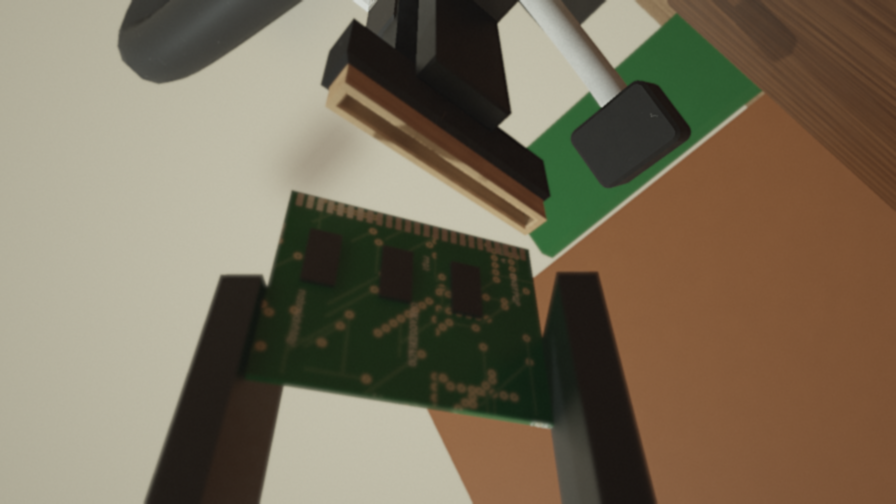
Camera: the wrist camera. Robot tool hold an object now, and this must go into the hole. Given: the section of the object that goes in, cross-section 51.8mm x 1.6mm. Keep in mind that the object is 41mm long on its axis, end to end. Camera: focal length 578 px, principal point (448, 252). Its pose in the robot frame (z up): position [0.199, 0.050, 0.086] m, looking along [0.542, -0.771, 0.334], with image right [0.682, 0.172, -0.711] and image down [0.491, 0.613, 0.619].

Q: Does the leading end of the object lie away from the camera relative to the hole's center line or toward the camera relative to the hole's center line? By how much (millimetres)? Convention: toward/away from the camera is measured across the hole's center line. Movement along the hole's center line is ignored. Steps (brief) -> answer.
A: Leading end at (415, 223), hole at (446, 168)
Gap along the axis ≈ 12.6 mm
Pushed straight in, it lands at (417, 183)
Its miss has a component of 15.6 px away from the camera
Scale that way ≈ 3.5 px/mm
Offset = 15.6 / 3.5 = 4.5 mm
Final answer: away, 4.5 mm
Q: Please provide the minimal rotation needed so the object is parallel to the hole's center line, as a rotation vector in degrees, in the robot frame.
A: [0, 0, 0]
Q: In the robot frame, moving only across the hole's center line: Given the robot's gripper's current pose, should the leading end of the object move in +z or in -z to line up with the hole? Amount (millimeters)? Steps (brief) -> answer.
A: Move right ≈ 6.4 mm, along [0.70, 0.15, -0.70]
Move away from the camera ≈ -4.4 mm, along [0.71, -0.15, 0.68]
z: 6.4 × -0.7 + -4.4 × 0.68 = -7.5 mm
Final answer: -z, 7.5 mm
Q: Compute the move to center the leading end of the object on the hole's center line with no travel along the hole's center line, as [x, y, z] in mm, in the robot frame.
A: [1.3, 1.7, -7.5]
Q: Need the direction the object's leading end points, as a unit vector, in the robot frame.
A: [-0.01, -0.98, -0.22]
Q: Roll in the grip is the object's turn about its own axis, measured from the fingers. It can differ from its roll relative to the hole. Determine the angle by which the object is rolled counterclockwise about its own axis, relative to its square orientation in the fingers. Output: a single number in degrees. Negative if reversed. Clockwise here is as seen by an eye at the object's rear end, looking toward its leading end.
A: -20
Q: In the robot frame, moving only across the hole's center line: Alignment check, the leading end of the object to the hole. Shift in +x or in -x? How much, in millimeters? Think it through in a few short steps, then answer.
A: Move right ≈ 6.4 mm, along [0.70, 0.15, -0.70]
Move away from the camera ≈ -4.4 mm, along [0.71, -0.15, 0.68]
x: 6.4 × 0.7 + -4.4 × 0.71 = 1.4 mm
Final answer: +x, 1.4 mm
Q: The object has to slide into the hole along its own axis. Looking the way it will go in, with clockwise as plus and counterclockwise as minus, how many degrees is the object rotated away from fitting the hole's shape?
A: -20°
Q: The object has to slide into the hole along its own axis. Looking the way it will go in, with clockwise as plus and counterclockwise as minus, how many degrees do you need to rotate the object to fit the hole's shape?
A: +20°
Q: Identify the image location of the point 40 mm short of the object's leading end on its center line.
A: (410, 395)
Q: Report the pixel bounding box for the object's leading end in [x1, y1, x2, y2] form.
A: [293, 189, 526, 252]
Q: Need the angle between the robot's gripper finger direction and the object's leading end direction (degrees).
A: 1°
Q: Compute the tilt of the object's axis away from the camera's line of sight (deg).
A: 45°
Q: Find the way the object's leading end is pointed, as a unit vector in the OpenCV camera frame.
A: [-0.02, -0.74, 0.68]
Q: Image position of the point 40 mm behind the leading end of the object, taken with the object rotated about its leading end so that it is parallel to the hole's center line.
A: (410, 395)
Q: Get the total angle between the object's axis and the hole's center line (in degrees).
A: 0°
